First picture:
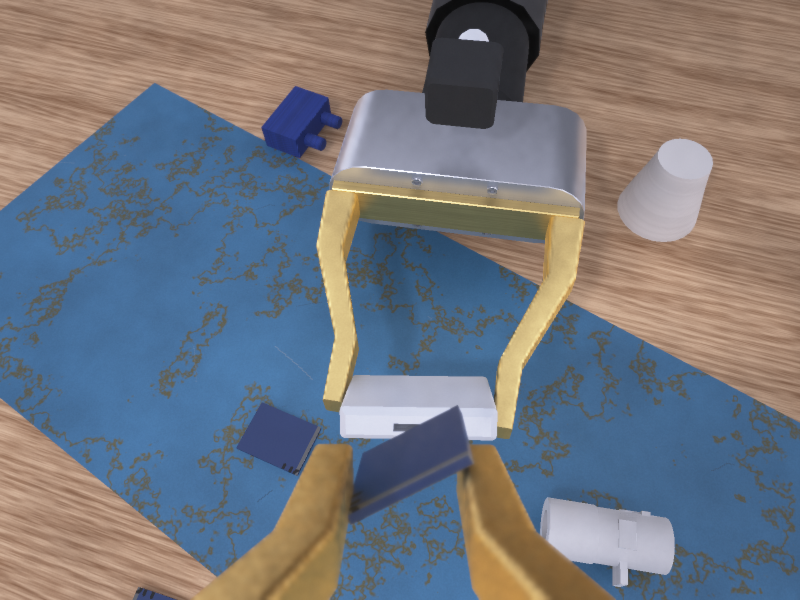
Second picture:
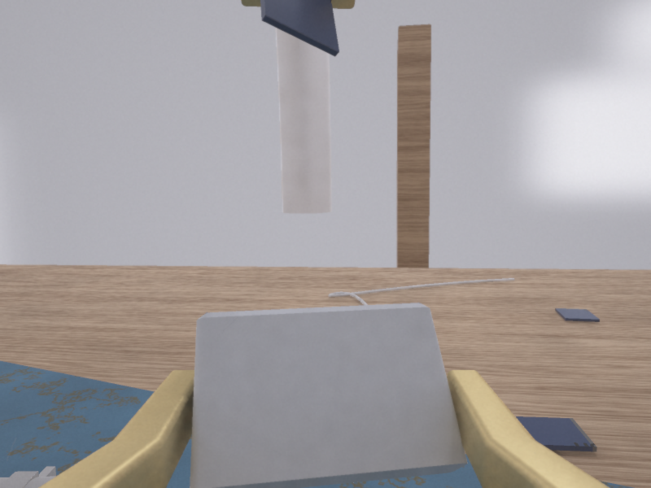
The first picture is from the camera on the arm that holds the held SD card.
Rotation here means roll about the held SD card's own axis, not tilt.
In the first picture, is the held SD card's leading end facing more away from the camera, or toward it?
Away
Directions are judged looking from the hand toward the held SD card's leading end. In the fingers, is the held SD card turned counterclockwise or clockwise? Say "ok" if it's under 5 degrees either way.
Counterclockwise
